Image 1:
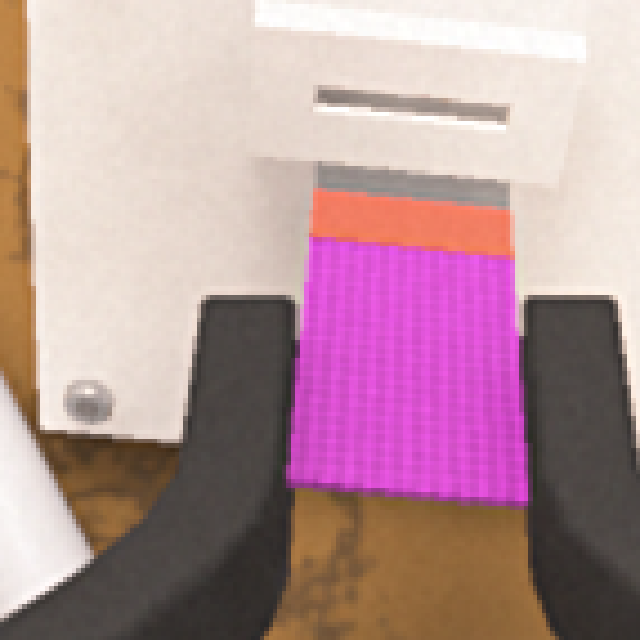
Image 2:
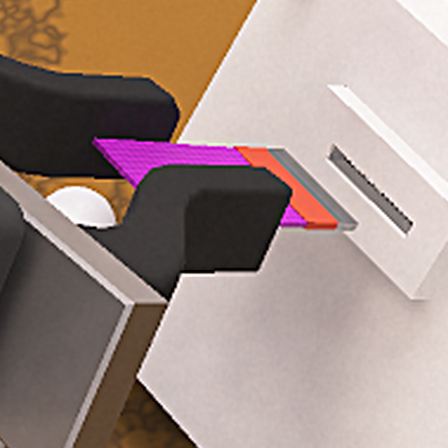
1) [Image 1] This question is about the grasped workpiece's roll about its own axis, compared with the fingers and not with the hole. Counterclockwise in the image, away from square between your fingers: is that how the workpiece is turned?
No
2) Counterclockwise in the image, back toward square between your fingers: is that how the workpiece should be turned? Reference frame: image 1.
Yes
